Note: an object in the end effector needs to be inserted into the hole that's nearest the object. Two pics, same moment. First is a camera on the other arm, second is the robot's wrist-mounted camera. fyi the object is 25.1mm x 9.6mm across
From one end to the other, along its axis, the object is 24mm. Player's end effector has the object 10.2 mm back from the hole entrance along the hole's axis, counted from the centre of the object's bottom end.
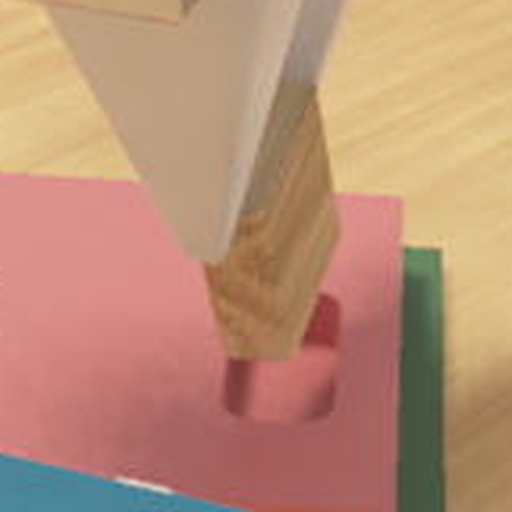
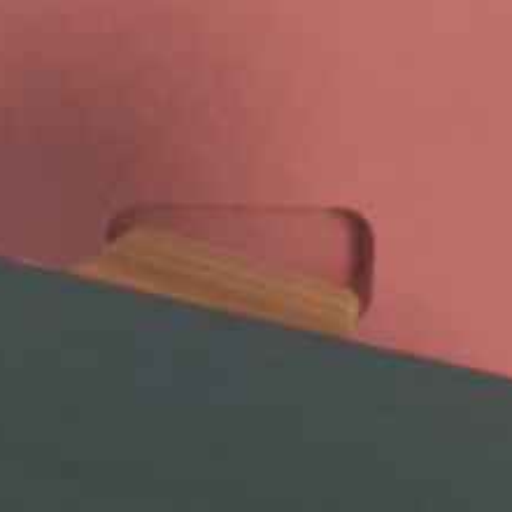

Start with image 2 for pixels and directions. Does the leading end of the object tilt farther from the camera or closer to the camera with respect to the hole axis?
farther
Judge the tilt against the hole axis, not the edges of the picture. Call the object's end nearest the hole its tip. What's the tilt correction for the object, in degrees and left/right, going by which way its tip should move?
11° left
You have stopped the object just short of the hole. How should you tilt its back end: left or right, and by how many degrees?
Right, 11°
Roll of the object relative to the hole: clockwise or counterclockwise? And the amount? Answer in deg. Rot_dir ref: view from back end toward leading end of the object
clockwise, 13°
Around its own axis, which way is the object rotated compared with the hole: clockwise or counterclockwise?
clockwise
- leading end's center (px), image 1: (283, 289)
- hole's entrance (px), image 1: (283, 351)
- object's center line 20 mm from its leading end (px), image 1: (259, 169)
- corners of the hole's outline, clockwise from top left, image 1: (239, 285), (343, 292), (333, 425), (216, 417)
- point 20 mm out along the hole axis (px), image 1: (288, 219)
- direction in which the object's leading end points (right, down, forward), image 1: [0.15, 0.76, 0.63]
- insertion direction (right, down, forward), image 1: [-0.02, 0.87, 0.49]
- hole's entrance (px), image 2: (240, 266)
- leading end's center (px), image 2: (232, 300)
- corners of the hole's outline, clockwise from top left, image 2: (106, 202), (376, 207), (370, 329), (106, 323)
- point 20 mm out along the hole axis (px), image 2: (243, 344)
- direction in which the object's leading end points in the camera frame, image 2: [0.20, -0.04, 0.98]
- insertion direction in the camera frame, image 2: [0.01, -0.21, 0.98]
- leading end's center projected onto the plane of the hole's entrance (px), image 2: (232, 264)
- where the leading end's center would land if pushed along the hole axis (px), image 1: (281, 355)
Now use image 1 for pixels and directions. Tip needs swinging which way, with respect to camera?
Toward the camera.
